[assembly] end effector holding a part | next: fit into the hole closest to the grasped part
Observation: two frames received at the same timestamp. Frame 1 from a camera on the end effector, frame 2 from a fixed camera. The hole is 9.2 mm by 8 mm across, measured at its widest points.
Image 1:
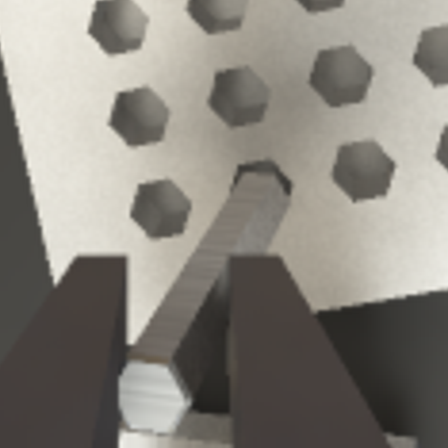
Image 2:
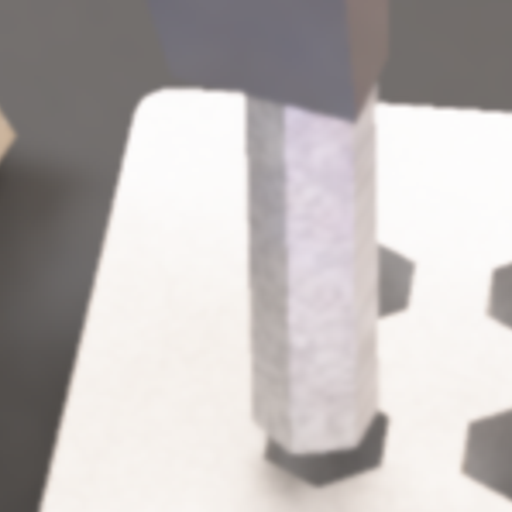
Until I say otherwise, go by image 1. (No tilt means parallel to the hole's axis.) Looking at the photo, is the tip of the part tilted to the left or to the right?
To the right.
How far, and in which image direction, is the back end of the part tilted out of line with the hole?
6° to the left
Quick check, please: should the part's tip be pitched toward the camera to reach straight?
No
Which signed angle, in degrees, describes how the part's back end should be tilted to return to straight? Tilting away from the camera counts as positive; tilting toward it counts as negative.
-3°
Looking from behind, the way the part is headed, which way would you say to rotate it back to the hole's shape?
Counterclockwise.
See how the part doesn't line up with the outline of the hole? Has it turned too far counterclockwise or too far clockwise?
clockwise
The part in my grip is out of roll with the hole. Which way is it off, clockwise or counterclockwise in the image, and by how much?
Clockwise, by 13°.
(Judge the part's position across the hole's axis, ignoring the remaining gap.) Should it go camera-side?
Yes.
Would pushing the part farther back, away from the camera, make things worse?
Yes
